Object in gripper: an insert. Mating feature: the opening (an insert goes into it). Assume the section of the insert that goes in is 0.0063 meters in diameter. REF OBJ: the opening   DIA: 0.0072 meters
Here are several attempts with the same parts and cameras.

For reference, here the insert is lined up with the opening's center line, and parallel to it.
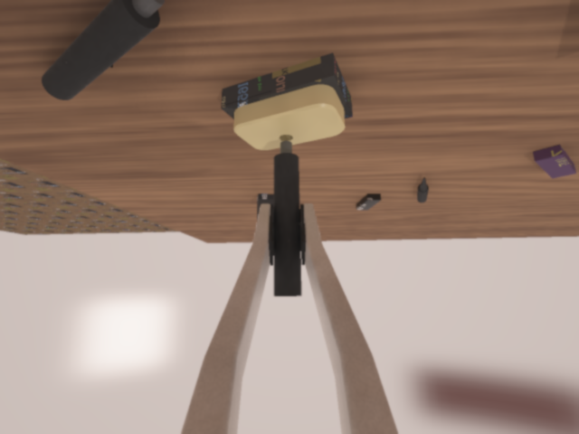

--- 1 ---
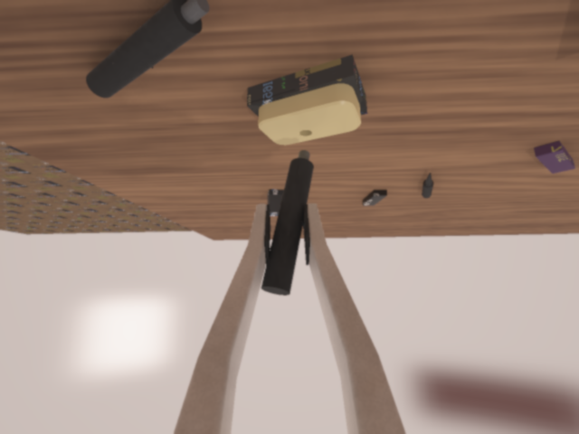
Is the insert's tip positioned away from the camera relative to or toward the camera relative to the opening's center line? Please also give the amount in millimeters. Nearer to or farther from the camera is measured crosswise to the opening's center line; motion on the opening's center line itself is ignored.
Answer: toward, 1.3 mm

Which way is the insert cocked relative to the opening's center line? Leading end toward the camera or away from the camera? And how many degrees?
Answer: away, 15°

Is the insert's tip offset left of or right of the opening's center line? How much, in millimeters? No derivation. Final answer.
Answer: left, 1.0 mm
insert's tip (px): [304, 153]
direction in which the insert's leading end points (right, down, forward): [0.19, -0.88, 0.45]
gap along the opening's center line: 12.9 mm

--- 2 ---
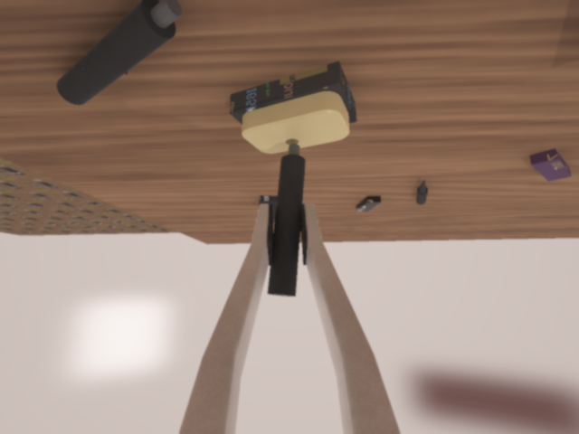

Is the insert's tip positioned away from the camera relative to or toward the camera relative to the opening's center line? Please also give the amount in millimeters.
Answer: toward, 1.1 mm

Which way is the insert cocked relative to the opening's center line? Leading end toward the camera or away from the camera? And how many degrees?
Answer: away, 6°

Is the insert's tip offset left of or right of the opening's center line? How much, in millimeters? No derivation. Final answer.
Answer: right, 1.2 mm
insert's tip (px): [294, 146]
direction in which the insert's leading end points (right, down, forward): [0.08, -0.95, 0.31]
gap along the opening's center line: 3.3 mm

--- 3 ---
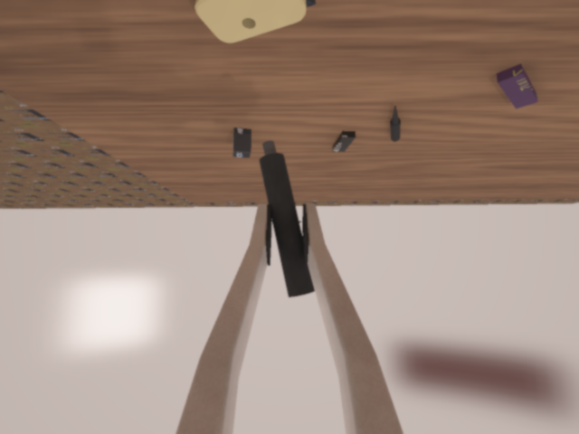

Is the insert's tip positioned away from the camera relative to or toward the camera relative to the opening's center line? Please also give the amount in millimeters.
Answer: away, 4.6 mm

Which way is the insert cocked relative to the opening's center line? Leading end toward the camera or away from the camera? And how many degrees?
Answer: away, 2°

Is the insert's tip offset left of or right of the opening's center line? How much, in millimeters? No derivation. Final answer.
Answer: right, 10.4 mm
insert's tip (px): [268, 143]
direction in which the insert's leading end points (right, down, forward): [-0.22, -0.97, 0.15]
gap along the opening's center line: 63.6 mm

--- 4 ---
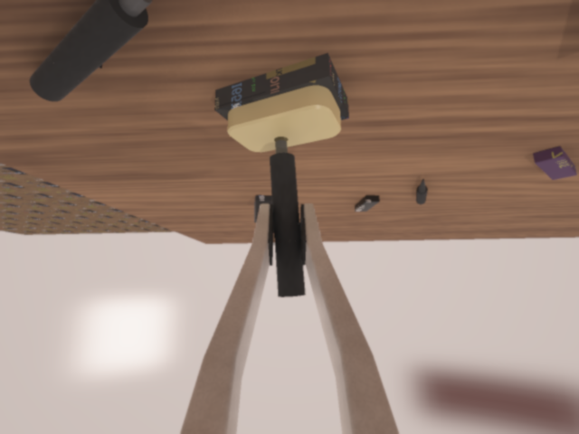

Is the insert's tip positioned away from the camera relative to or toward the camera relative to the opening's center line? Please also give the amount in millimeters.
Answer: away, 1.4 mm

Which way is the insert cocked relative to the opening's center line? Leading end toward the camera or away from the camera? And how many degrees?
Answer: toward, 2°

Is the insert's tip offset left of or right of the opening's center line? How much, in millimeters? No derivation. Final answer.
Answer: left, 0.1 mm
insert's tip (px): [281, 142]
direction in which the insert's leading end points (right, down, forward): [-0.07, -0.98, 0.18]
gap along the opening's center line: 0.7 mm

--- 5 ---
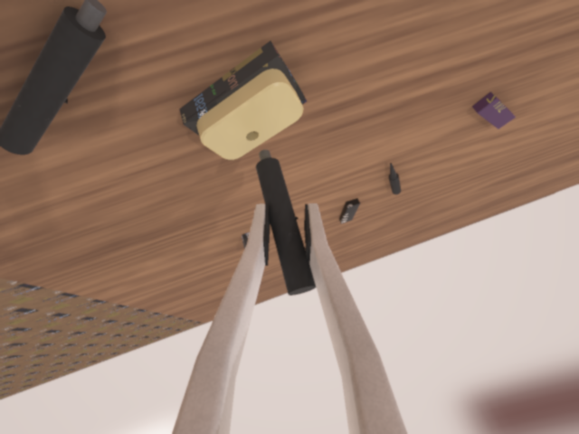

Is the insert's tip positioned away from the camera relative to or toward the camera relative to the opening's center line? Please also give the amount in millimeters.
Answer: away, 6.8 mm

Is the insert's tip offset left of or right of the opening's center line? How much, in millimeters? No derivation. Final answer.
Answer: right, 2.7 mm
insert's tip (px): [264, 153]
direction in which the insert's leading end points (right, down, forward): [-0.25, -0.88, 0.41]
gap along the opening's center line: 7.8 mm

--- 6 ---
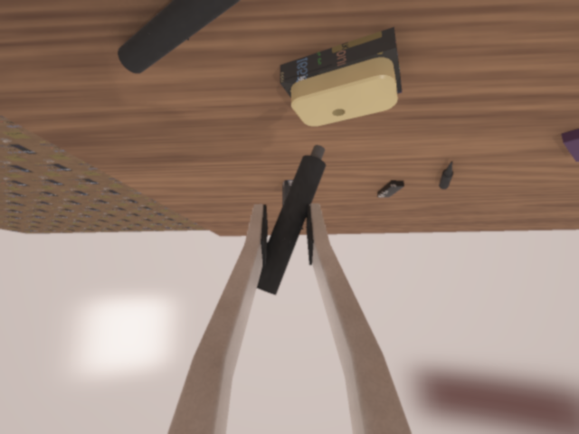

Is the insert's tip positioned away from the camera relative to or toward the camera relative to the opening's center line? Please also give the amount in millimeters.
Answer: toward, 5.8 mm

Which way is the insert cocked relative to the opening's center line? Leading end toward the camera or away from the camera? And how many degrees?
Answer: away, 4°

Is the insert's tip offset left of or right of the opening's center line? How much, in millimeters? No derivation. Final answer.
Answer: left, 10.9 mm
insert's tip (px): [319, 148]
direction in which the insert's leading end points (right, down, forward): [0.36, -0.91, 0.20]
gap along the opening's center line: 22.7 mm
